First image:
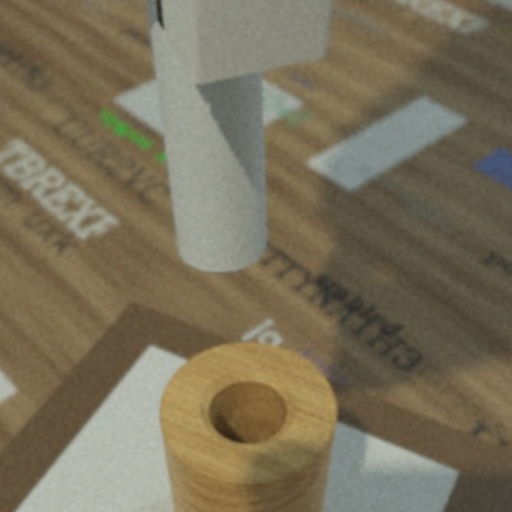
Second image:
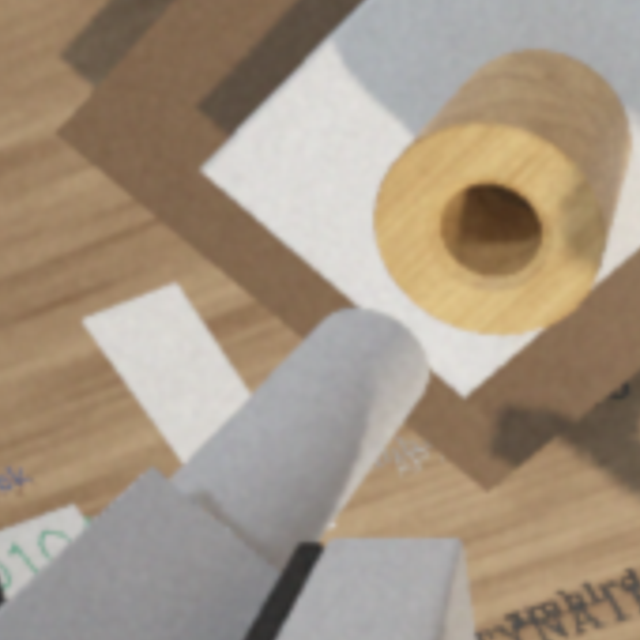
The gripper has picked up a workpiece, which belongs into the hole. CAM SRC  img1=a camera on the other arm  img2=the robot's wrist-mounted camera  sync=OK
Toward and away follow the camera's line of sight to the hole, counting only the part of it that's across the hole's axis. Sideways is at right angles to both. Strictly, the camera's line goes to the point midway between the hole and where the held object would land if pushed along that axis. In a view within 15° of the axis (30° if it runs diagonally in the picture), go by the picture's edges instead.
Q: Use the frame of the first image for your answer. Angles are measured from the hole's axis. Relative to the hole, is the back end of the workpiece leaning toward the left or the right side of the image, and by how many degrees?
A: Toward the left side, 2 degrees
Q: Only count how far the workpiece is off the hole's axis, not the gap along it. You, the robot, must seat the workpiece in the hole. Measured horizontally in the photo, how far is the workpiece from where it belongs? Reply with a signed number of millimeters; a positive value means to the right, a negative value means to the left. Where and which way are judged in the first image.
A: -3 mm
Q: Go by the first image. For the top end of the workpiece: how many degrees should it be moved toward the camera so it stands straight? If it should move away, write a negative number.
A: +5°
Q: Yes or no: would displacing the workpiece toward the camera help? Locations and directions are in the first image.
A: Yes
